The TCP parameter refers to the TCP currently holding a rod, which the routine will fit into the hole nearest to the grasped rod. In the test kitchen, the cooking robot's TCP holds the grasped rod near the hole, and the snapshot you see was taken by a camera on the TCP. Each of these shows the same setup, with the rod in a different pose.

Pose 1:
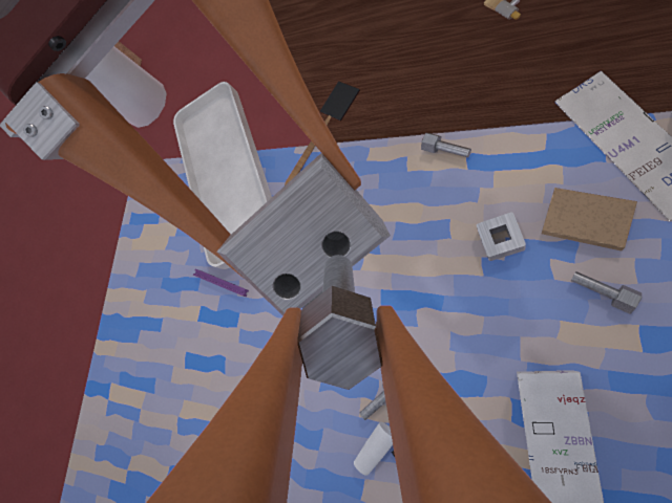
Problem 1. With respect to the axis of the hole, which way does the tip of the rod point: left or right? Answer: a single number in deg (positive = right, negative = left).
+0.7

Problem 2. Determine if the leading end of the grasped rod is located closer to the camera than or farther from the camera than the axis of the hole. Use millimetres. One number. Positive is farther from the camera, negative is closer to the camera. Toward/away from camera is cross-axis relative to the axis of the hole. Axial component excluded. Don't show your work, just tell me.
+3.5

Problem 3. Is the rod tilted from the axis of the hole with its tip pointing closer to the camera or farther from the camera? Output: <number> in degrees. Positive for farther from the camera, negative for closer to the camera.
-1.6

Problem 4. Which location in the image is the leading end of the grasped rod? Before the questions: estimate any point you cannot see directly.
(338, 268)

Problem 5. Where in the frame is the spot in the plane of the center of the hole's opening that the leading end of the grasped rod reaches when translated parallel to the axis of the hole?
(337, 255)

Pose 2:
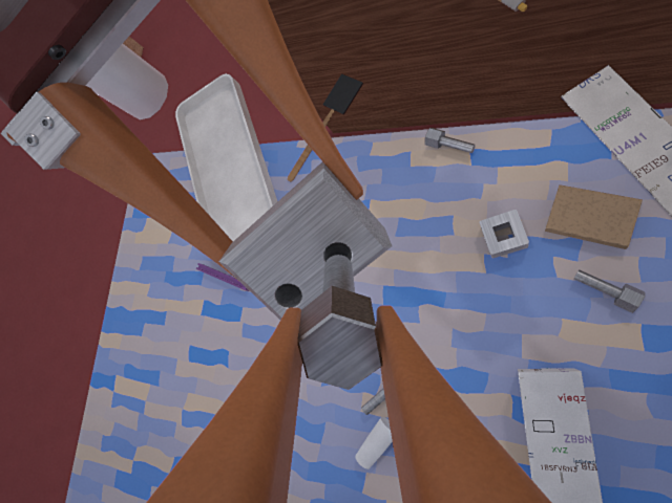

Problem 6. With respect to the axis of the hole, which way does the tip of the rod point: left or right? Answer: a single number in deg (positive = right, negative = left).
+0.2

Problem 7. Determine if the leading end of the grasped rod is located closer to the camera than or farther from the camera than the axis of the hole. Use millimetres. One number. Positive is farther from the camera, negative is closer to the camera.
0.0

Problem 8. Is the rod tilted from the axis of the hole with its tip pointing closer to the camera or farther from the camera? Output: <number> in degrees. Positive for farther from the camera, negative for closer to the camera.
0.0

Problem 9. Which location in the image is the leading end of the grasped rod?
(338, 268)

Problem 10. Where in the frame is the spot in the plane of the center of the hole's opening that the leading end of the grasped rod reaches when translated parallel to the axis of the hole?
(337, 255)

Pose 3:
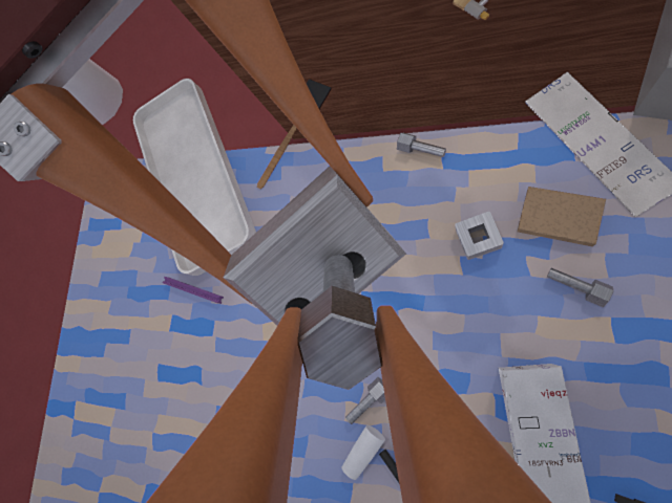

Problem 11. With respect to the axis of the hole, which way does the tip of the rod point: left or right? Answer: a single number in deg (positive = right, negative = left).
+6.2

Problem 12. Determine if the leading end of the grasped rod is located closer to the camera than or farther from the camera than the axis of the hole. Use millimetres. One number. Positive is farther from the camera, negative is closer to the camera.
-2.2

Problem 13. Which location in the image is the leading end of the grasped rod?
(338, 268)

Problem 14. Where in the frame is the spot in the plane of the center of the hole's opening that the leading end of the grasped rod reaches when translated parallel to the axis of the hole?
(337, 264)

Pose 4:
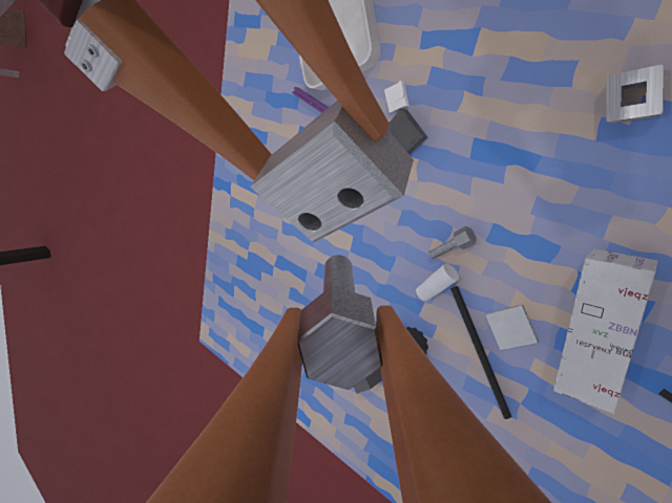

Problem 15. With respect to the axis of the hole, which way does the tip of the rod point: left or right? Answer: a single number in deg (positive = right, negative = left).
-7.4

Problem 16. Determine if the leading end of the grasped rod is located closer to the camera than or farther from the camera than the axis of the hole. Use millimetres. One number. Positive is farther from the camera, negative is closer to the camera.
+0.9

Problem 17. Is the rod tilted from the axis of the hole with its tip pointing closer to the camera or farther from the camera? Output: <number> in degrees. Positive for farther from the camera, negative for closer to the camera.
+32.2

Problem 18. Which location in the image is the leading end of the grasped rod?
(338, 268)

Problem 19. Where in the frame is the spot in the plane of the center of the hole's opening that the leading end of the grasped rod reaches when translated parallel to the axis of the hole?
(361, 204)

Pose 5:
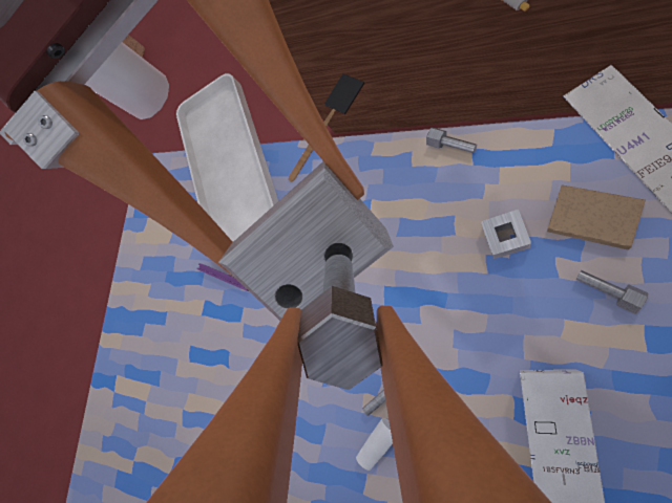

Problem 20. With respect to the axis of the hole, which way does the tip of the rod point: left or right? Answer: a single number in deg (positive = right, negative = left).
+0.2

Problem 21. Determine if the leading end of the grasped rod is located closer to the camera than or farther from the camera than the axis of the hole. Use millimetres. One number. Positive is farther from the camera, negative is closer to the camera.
+0.1

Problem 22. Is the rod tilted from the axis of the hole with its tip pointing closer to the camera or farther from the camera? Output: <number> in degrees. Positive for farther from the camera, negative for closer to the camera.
-0.2

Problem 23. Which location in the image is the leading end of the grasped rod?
(338, 267)

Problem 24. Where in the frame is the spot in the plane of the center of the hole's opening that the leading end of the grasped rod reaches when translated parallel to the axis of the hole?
(338, 256)
